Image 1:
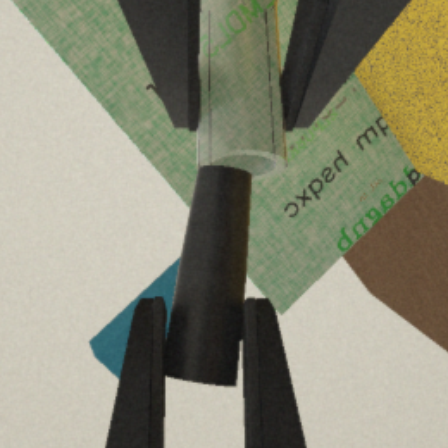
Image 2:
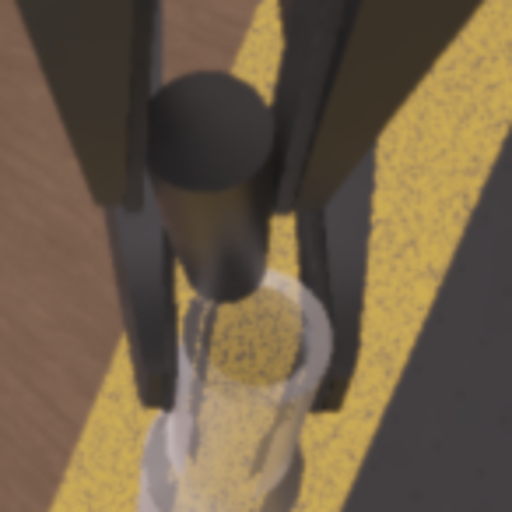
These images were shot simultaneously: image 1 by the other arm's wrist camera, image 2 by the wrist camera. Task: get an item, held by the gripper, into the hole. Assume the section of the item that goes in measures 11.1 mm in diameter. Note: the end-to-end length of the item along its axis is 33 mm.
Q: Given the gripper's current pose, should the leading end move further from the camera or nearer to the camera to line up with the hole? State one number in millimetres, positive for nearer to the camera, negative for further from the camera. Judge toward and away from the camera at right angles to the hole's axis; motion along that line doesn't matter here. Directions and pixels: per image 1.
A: -7
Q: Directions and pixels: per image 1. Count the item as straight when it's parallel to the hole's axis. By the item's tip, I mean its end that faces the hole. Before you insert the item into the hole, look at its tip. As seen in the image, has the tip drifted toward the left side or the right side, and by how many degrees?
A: The right side, 8 degrees
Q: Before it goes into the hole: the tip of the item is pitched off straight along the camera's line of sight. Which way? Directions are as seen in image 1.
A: Toward the lens
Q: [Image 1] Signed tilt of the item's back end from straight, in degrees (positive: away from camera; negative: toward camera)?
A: +6°
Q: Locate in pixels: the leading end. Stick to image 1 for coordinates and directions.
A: [224, 172]
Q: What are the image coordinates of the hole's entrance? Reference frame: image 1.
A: [242, 166]
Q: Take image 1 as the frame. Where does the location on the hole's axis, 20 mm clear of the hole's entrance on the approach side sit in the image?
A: [246, 278]
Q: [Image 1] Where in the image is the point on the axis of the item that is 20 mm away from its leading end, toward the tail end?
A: [209, 293]
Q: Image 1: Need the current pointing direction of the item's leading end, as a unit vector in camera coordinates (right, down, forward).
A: [0.14, -0.93, 0.33]
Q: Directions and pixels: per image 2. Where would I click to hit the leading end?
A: [225, 263]
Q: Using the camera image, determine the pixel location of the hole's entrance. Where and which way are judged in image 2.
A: [256, 334]
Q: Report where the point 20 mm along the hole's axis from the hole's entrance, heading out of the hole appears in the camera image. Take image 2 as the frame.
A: [279, 250]
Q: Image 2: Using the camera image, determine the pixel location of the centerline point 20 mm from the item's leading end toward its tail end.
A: [214, 190]
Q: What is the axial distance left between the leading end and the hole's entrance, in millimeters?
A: 4 mm
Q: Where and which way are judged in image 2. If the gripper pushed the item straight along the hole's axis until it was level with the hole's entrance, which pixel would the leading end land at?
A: [222, 278]
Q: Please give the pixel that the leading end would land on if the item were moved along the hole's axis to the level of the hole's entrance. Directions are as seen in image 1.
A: [224, 152]
